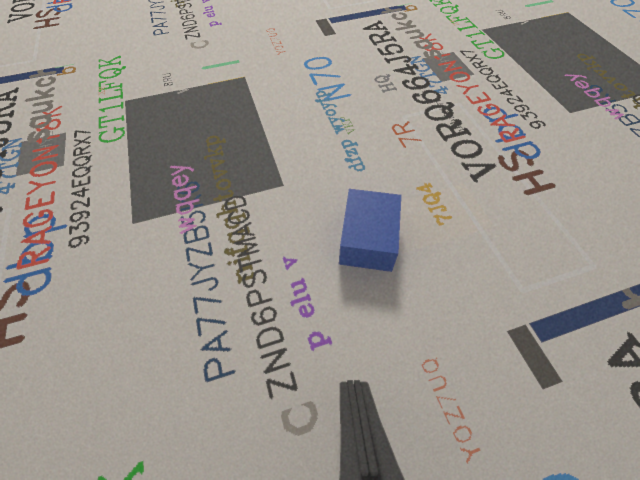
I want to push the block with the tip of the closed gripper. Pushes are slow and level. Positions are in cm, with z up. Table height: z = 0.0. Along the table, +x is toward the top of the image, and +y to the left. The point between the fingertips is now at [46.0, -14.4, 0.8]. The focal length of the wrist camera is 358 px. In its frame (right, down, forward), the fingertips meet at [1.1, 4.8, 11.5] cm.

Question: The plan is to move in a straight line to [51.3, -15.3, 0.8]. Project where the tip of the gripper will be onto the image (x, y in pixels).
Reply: [368, 249]

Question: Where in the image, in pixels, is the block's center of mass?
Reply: [370, 229]

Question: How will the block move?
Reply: It slides along with almost no turn.
